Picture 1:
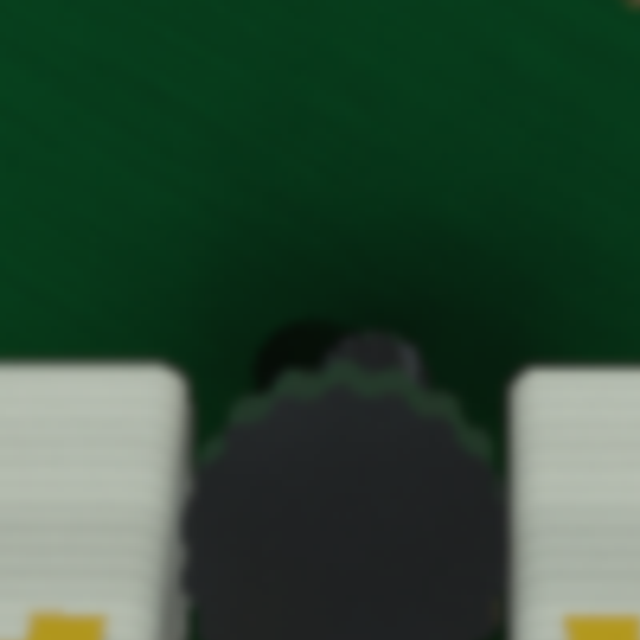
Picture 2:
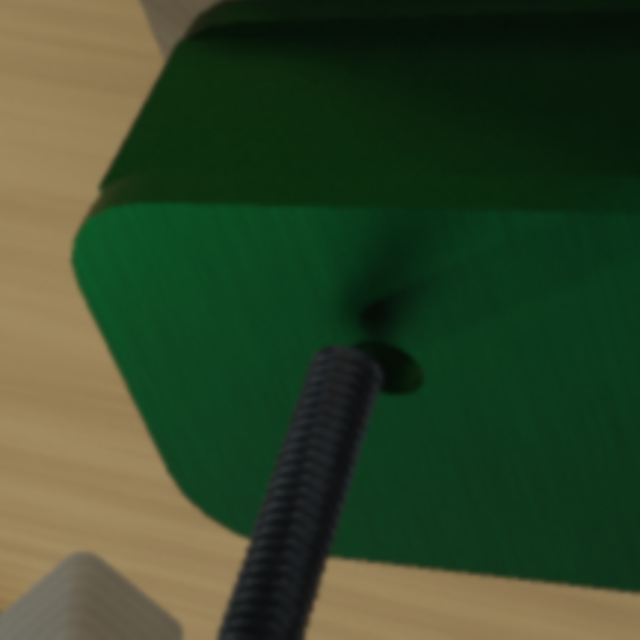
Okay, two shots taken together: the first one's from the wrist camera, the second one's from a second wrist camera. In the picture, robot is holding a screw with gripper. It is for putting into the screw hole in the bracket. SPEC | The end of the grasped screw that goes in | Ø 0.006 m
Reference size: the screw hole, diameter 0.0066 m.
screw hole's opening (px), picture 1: (312, 380)
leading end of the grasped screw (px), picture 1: (372, 387)
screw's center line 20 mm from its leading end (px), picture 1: (359, 463)
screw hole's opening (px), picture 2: (384, 368)
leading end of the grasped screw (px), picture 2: (347, 368)
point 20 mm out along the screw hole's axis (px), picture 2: (313, 579)
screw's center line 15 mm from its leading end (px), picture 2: (297, 523)
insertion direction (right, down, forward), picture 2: [0.34, -0.59, 0.73]
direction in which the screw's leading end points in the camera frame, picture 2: [0.31, -0.57, 0.76]
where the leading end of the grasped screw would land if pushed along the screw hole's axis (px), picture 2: (356, 343)
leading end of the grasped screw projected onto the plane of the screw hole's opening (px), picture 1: (374, 380)
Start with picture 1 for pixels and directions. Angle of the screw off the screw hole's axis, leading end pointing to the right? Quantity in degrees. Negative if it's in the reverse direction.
0.2
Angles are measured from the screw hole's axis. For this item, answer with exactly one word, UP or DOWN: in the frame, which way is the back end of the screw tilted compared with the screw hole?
DOWN
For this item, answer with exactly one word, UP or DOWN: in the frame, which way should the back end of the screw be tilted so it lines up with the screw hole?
UP
